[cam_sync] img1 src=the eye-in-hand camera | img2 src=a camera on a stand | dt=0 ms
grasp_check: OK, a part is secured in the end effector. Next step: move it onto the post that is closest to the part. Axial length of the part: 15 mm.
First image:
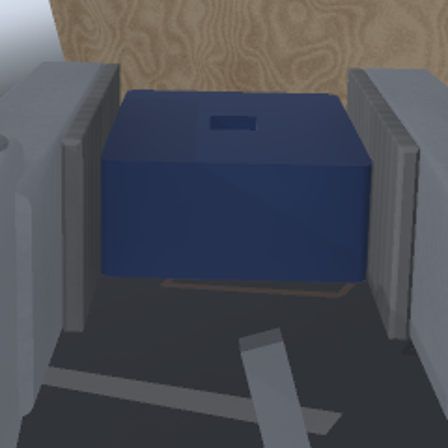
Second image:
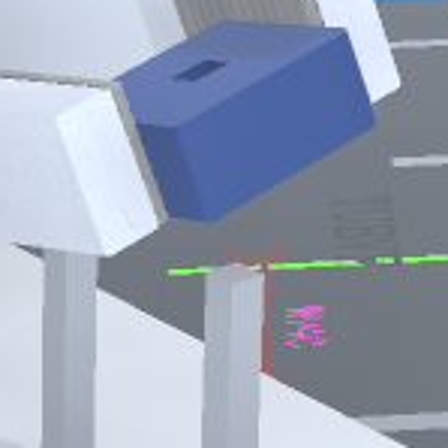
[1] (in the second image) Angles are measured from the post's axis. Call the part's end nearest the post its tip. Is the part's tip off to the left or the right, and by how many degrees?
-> The right, 20°

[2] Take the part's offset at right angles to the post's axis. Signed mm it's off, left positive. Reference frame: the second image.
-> 1 mm

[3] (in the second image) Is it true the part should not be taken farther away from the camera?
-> Yes

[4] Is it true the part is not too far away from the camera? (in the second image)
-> No
